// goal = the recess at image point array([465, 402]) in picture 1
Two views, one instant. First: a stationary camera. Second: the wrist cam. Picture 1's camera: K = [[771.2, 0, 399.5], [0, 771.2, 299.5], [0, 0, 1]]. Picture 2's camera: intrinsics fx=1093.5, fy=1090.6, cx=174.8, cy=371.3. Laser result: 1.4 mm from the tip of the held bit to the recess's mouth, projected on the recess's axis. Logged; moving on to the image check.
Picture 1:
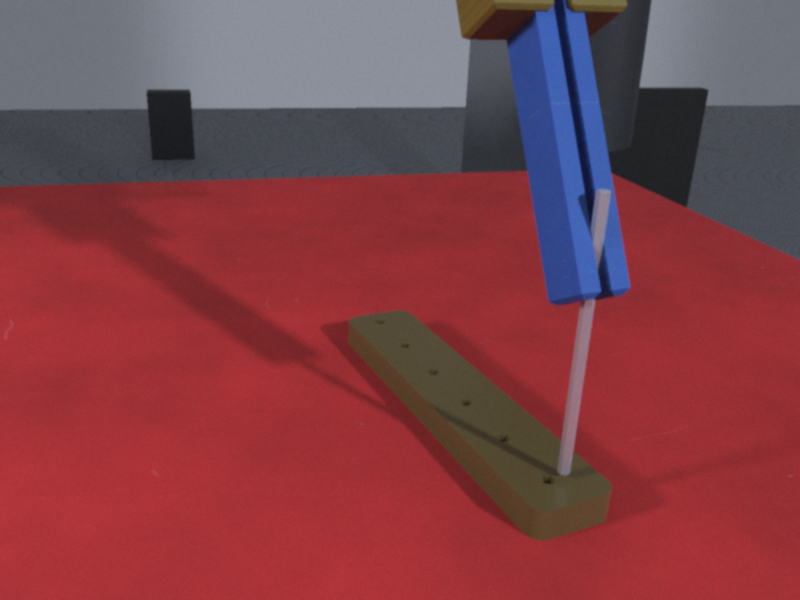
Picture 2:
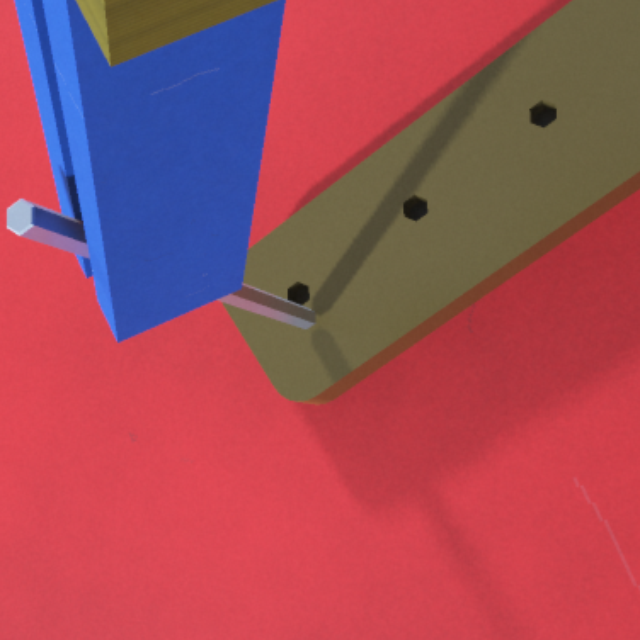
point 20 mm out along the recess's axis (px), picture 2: (520, 65)
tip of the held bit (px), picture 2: (306, 318)
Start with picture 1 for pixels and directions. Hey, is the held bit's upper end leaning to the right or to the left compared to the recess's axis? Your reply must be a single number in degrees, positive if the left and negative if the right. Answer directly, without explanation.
0.0
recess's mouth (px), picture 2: (543, 113)
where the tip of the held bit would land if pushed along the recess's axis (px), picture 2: (309, 319)
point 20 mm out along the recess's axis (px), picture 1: (470, 342)
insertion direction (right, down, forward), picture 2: [0.44, 0.07, 0.90]
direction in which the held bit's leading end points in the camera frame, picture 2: [0.44, 0.07, 0.90]
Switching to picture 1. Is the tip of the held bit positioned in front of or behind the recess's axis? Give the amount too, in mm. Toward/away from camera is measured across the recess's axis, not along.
in front, 31.2 mm
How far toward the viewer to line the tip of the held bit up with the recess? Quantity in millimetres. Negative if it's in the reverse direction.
-31.2
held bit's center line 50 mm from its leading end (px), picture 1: (589, 290)
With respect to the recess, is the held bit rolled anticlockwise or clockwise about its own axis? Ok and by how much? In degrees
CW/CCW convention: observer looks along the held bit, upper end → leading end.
clockwise, 4.3 degrees
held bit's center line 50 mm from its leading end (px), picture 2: (148, 262)
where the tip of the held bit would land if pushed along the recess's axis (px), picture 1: (562, 477)
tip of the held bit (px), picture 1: (563, 472)
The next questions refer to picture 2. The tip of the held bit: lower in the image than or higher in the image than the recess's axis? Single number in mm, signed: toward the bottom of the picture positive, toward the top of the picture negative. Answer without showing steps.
26.1
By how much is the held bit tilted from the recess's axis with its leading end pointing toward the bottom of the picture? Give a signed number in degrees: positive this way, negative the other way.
0.0
